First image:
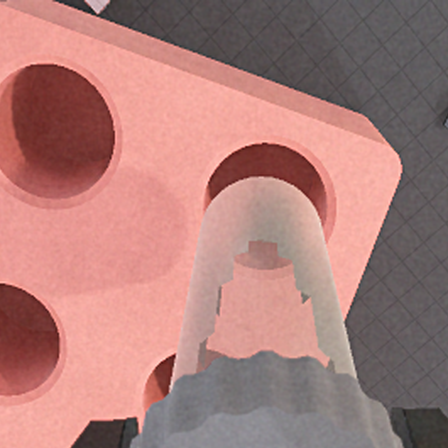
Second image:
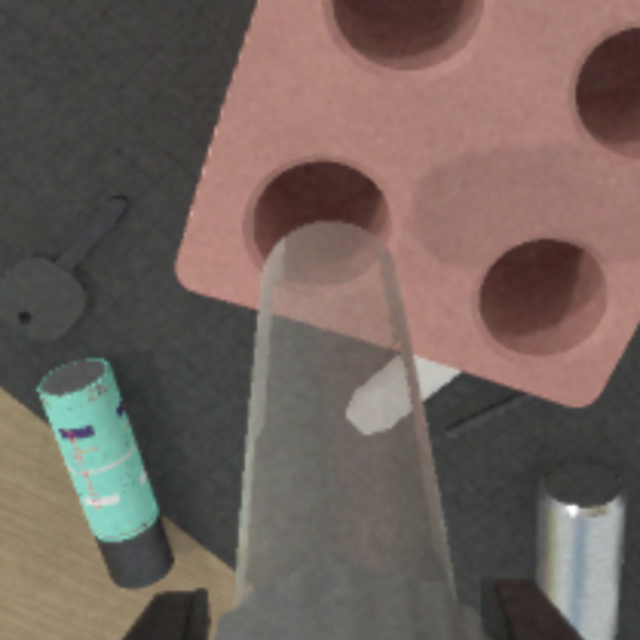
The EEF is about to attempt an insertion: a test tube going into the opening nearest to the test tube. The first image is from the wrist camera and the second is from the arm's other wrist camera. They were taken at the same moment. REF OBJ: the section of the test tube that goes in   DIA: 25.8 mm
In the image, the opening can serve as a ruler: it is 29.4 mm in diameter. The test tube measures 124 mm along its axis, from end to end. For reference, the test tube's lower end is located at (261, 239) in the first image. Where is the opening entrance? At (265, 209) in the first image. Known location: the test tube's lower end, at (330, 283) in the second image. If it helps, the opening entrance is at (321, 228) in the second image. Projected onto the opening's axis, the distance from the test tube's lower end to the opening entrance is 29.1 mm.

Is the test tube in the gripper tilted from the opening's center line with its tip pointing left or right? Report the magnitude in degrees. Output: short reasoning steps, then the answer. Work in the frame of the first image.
Tip at (261, 239)
50 mm back along its center line: (262, 317)
If it were straight, that would be at (264, 309)
The difference has a component of 1.6 px left
At about 6.03 px/mm, that's 1.6 / 6.03 = 0.3 mm
Its back end leans asin(0.3 / 50) = 0° that way
Answer: 0°
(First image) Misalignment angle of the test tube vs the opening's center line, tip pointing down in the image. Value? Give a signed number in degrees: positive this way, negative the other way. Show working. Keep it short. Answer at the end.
Tip at (261, 239)
50 mm back along its center line: (262, 317)
If it were straight, that would be at (264, 309)
The difference has a component of 7.9 px down in the image
At about 5.88 px/mm, that's 7.9 / 5.88 = 1.3 mm
Its back end leans asin(1.3 / 50) = 1° that way, so its tip points up in the image
Answer: -1
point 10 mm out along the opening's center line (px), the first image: (266, 219)
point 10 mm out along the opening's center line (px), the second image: (322, 246)
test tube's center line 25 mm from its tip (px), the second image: (332, 339)
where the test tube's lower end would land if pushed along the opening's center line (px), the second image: (328, 228)
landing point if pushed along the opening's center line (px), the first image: (259, 210)
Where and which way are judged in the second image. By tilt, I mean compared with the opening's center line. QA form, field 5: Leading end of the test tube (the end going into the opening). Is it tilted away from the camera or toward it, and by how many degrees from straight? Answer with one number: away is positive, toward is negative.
2°
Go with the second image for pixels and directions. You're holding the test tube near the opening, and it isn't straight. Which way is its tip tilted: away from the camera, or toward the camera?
away
